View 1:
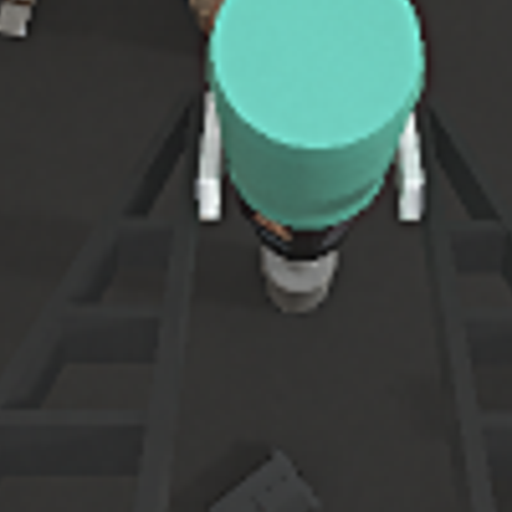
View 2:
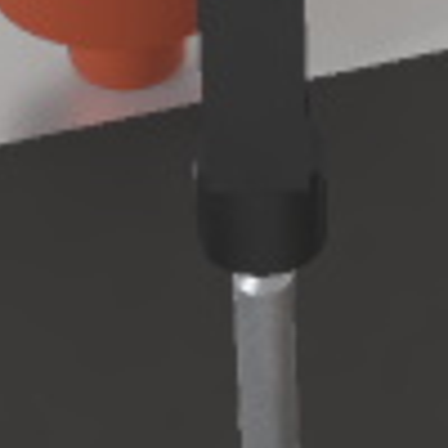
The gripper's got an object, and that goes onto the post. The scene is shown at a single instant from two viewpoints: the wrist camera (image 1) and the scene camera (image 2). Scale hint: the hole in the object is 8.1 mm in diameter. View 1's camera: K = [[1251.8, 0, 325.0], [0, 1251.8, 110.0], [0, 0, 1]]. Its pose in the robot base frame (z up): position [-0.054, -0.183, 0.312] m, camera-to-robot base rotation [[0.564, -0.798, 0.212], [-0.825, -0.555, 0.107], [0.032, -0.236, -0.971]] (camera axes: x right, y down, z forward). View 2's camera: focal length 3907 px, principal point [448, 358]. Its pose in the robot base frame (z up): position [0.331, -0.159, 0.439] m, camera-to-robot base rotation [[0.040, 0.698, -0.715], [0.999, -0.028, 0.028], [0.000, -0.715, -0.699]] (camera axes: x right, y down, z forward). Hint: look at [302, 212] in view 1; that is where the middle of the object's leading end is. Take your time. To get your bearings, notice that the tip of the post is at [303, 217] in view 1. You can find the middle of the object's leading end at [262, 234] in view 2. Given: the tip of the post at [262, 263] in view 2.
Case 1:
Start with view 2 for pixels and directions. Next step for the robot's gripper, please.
It's lined up and straight, so push it straight on.
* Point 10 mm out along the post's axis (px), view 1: [304, 207]
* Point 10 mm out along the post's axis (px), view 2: [259, 204]
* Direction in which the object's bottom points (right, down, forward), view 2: [0.00, 0.72, 0.70]
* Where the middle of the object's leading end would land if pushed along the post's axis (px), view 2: [263, 263]
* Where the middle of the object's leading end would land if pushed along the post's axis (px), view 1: [301, 216]

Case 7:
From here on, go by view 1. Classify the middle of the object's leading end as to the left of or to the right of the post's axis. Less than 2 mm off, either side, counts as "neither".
neither
